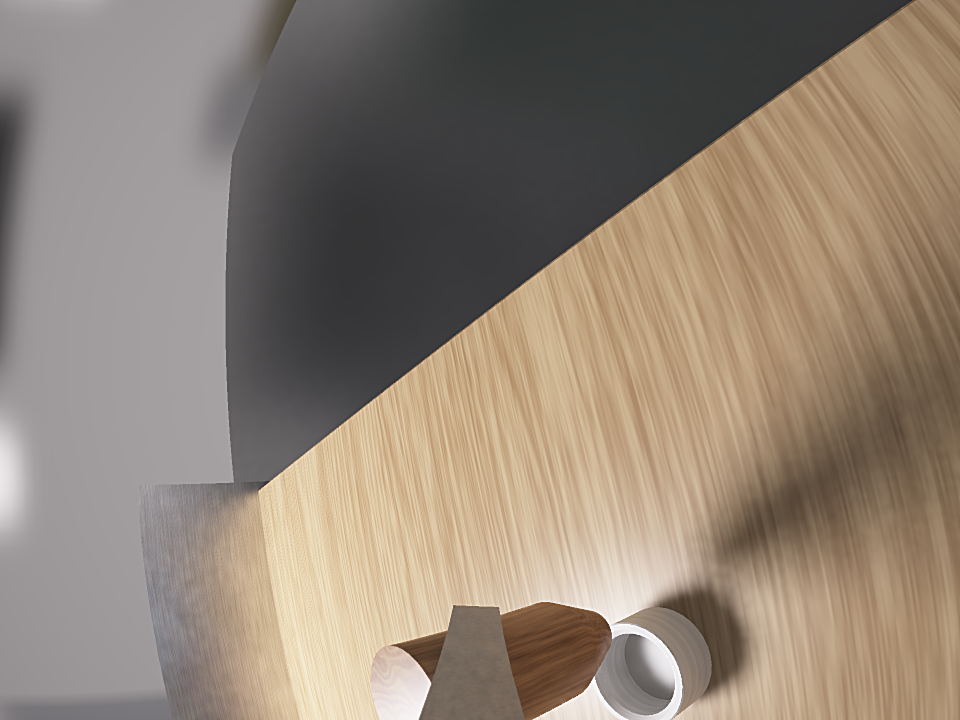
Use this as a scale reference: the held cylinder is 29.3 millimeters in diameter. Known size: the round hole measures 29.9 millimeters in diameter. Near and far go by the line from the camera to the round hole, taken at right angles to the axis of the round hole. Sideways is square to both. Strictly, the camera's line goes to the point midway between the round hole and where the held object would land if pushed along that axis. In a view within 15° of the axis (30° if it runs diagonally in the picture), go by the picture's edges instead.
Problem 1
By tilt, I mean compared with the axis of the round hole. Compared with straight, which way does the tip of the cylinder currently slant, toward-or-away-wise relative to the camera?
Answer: Away from the camera
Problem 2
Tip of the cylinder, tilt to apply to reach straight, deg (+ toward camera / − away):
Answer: 5°
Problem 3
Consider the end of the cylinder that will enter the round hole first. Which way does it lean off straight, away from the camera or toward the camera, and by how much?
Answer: Away from the camera, 5°
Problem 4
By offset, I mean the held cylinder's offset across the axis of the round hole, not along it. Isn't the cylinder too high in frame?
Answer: Yes
